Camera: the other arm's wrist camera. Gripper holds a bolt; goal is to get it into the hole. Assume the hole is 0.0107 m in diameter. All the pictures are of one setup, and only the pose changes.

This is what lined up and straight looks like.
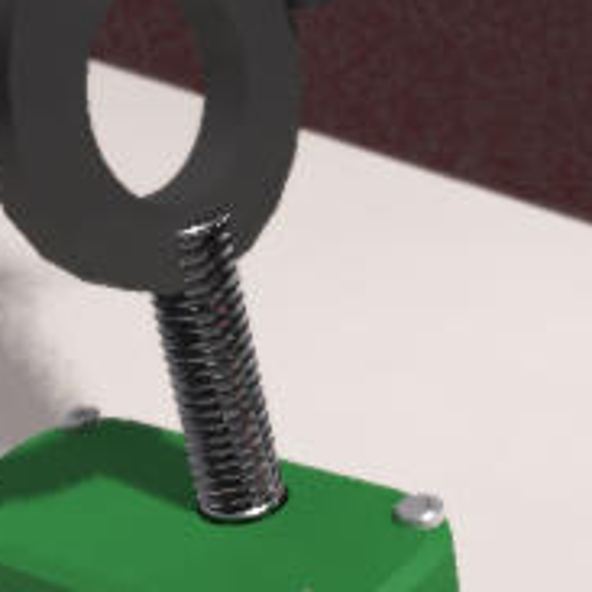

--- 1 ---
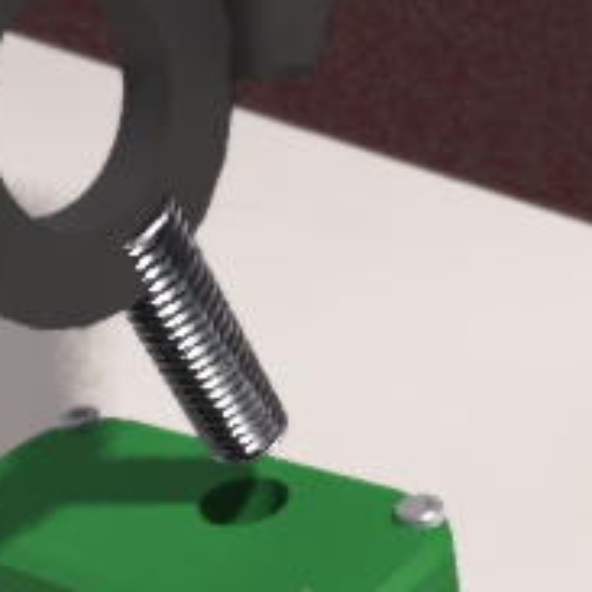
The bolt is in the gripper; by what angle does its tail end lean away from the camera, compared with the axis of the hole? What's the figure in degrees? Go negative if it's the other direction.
-20.1
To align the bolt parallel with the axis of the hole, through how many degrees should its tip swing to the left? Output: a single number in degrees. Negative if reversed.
11.9

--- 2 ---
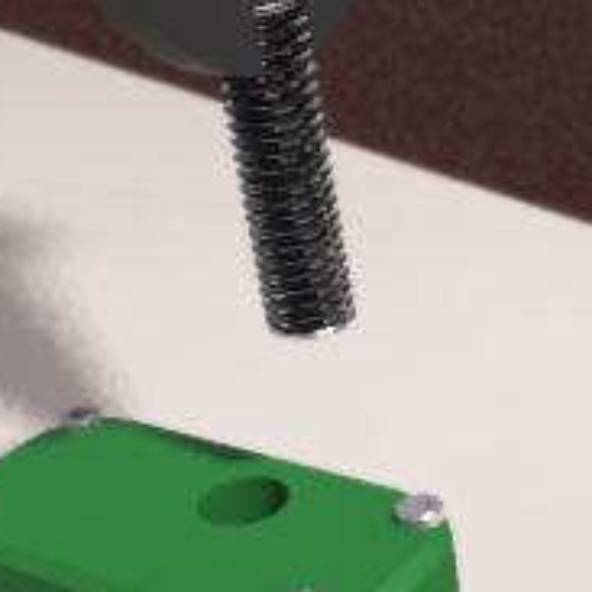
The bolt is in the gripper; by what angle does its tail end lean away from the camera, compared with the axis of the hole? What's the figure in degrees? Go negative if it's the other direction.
0.0
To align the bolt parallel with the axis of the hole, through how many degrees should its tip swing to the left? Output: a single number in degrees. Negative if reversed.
0.0

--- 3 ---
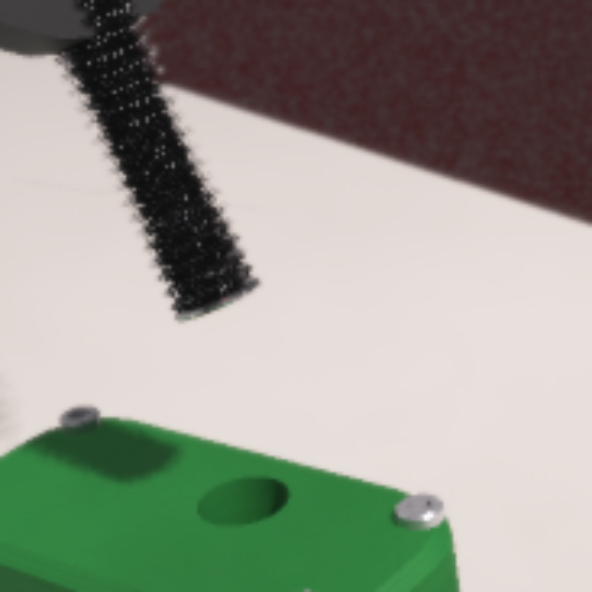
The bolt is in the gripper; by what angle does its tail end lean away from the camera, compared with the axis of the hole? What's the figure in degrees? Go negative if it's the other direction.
15.5
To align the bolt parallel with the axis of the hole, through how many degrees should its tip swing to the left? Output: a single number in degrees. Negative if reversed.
12.5

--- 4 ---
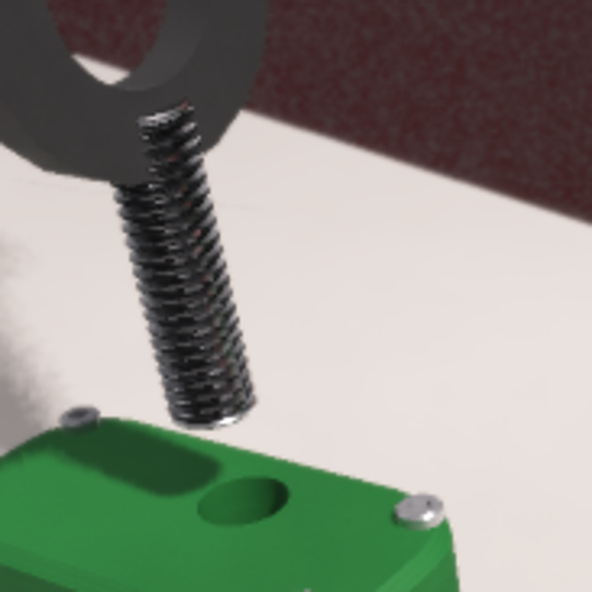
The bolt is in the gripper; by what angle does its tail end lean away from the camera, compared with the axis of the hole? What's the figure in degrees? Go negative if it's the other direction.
0.6
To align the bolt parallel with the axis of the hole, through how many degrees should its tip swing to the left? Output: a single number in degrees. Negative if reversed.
0.4

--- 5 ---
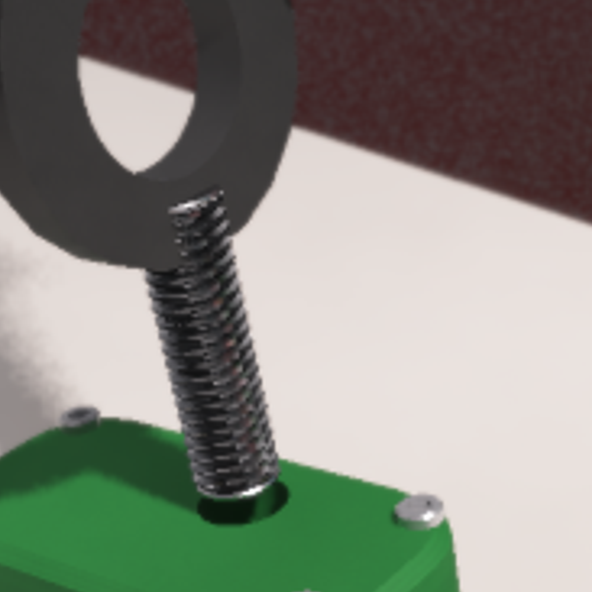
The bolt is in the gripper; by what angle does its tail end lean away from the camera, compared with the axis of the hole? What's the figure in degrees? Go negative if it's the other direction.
-0.2
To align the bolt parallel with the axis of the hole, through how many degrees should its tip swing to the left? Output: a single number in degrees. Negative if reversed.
0.2

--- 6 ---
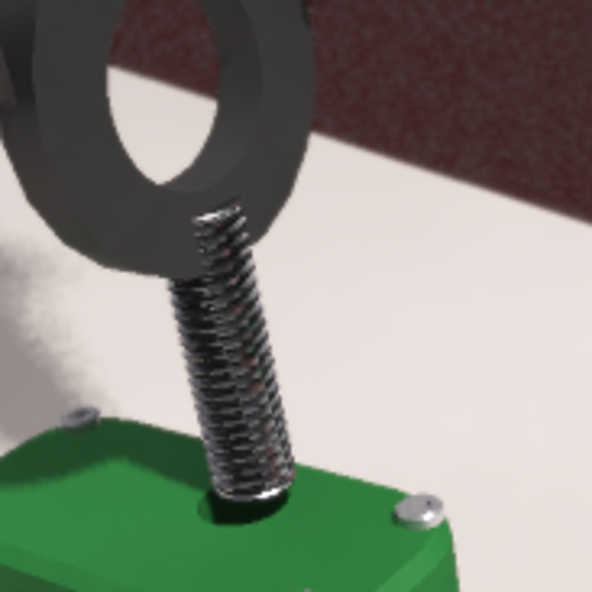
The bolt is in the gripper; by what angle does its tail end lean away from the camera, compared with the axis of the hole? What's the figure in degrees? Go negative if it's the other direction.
0.0
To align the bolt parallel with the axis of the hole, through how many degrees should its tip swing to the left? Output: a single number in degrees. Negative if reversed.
0.0

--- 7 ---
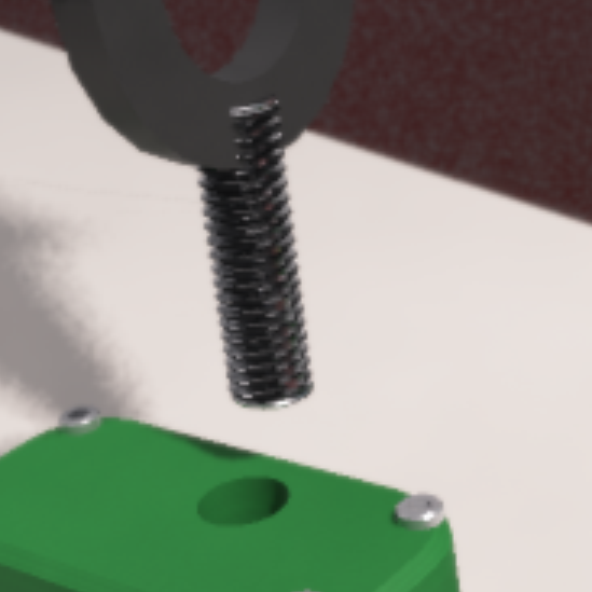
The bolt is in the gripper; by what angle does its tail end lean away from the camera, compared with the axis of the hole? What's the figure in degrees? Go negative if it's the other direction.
2.4
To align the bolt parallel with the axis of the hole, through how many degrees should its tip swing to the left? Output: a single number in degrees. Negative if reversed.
-3.5
